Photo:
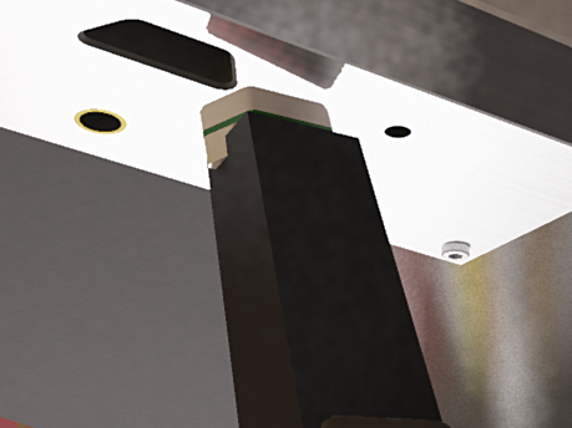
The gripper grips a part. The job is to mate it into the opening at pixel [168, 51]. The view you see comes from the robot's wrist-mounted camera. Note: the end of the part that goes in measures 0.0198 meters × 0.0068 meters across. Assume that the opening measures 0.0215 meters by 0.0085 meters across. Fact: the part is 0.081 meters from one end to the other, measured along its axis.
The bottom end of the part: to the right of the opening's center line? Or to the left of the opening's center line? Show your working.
Tip at [275, 108], opening at [168, 51]
Gap along the axis ≈ 5.0 mm
Pushed straight in, it lands at [277, 76]
Its miss has a component of 111.0 px to the right
Scale that way ≈ 7.61 px/mm
Offset = 111.0 / 7.61 = 14.6 mm
Final answer: right

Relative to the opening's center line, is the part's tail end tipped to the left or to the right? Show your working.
Tip at [275, 108]
30 mm back along its center line: [317, 313]
If it were straight, that would be at [258, 328]
The difference has a component of 55.0 px to the right
At about 8.52 px/mm, that's 55.0 / 8.52 = 6.5 mm
Its tail end leans asin(6.5 / 30) = 13° that way, so its tip points to the left
Final answer: right

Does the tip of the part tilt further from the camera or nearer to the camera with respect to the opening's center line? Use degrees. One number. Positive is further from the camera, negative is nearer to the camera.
+8

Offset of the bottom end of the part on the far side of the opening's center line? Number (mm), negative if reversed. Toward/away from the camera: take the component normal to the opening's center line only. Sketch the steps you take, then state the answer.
Tip at [275, 108], opening at [168, 51]
Gap along the axis ≈ 5.0 mm
Pushed straight in, it lands at [277, 76]
Its miss has a component of 13.4 px further from the camera
Scale that way ≈ 3.97 px/mm
Offset = 13.4 / 3.97 = 3.4 mm
Final answer: +3.4

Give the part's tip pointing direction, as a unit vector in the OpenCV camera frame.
[-0.17, -0.79, 0.60]

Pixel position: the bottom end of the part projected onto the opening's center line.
[164, 84]

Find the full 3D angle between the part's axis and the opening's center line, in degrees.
15 degrees
